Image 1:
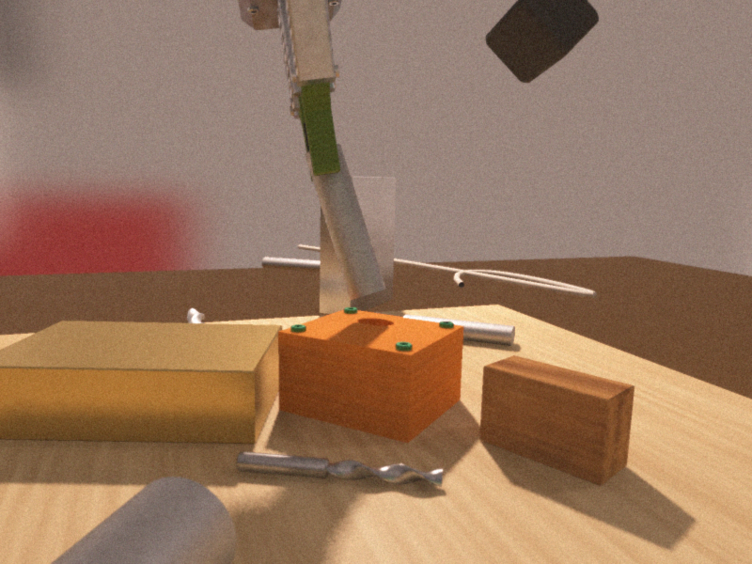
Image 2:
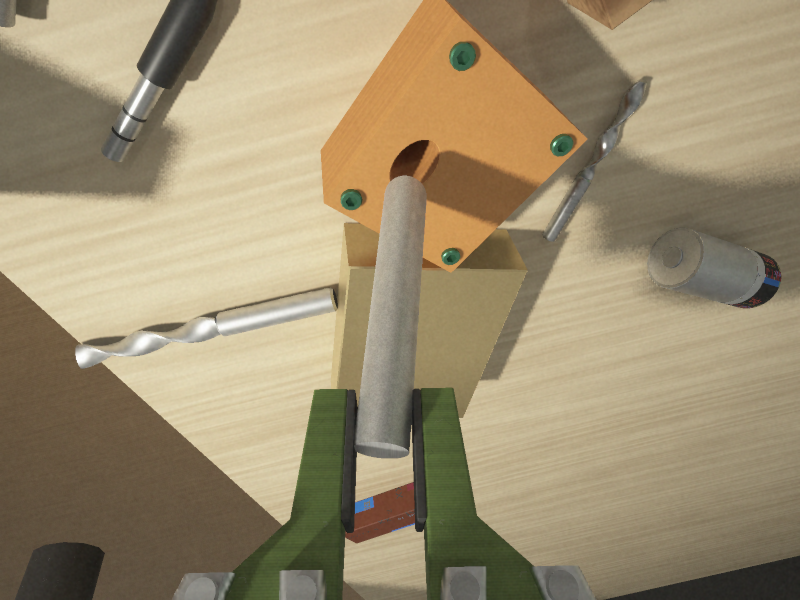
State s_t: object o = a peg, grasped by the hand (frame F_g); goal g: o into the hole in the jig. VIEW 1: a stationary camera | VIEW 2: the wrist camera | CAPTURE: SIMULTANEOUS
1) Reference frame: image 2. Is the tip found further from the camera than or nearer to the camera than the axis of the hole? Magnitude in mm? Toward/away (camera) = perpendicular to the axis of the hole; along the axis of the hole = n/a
further, 1.4 mm
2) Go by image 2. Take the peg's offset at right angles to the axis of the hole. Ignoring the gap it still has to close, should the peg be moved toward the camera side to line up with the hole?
Yes
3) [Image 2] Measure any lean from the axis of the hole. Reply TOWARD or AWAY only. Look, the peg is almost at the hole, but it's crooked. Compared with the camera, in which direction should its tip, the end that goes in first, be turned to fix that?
AWAY
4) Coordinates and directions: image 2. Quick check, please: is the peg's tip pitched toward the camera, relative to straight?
Yes
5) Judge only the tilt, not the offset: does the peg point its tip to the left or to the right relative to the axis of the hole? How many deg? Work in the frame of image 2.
right, 17.1 degrees
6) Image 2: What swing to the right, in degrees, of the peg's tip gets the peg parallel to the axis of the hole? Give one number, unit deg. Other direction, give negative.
-17.1
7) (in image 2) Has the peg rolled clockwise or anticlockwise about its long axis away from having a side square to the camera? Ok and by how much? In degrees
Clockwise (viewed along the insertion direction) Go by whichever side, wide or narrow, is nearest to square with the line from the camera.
anticlockwise, 2.6 degrees
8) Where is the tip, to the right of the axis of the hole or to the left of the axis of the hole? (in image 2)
left
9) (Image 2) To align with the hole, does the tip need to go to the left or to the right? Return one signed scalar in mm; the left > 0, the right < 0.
-4.8
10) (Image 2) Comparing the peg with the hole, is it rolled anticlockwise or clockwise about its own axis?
anticlockwise
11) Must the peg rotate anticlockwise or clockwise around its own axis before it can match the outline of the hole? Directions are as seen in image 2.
clockwise
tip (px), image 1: [368, 294]
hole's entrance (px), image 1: [375, 321]
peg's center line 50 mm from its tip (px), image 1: [332, 181]
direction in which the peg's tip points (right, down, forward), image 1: [0.30, 0.95, -0.01]
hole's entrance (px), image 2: [414, 166]
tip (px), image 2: [405, 197]
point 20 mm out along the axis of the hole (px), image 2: [428, 206]
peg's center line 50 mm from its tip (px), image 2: [387, 382]
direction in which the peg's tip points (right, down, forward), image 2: [0.08, -0.87, 0.48]
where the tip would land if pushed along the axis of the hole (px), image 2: [399, 176]
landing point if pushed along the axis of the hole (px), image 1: [367, 319]
